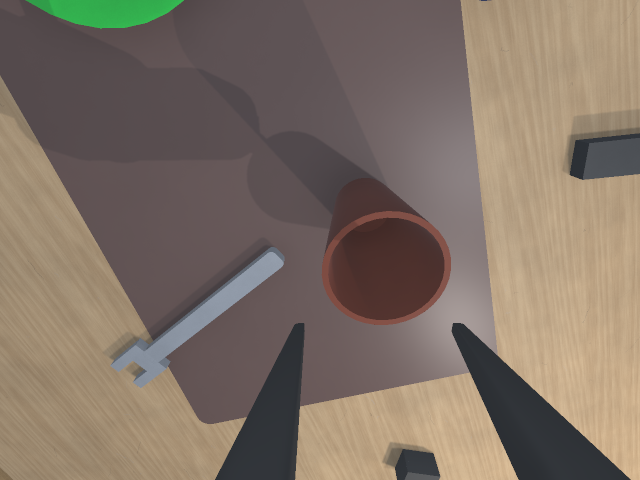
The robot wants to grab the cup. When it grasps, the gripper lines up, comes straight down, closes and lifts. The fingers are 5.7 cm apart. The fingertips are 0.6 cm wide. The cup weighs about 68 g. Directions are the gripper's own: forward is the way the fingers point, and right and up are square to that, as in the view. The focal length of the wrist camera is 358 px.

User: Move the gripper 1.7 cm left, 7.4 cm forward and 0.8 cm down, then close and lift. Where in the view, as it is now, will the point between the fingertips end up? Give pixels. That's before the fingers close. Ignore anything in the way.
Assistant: [330, 259]

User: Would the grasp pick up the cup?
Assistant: Yes
